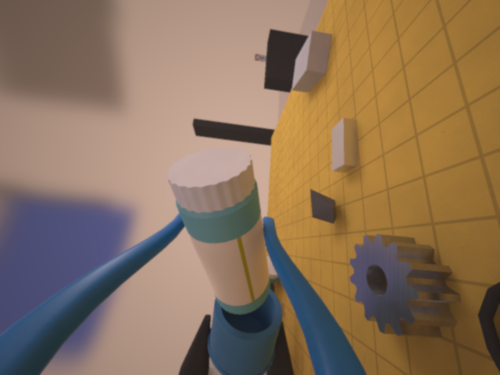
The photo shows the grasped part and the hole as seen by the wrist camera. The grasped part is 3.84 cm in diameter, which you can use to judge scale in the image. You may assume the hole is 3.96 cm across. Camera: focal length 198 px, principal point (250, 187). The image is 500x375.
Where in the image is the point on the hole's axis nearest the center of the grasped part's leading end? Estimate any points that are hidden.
(251, 287)
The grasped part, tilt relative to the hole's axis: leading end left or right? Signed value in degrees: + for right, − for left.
13
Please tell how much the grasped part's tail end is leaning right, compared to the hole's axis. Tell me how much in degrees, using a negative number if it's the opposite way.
-13
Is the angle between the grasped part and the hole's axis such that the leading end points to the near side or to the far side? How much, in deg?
Far side, 17°
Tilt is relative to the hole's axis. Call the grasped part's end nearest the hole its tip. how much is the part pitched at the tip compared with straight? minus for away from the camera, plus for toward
-17°
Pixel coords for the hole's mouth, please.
(248, 305)
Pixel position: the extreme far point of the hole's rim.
(251, 284)
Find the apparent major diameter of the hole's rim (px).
56 px
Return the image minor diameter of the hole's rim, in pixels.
48 px
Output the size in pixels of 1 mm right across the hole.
1.4
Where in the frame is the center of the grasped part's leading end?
(242, 285)
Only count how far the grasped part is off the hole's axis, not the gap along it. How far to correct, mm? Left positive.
-6.5 mm
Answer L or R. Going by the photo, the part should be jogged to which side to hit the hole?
R
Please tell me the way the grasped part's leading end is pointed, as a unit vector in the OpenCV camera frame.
[0.13, 0.83, 0.55]
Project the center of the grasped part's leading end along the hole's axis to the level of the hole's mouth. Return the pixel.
(239, 302)
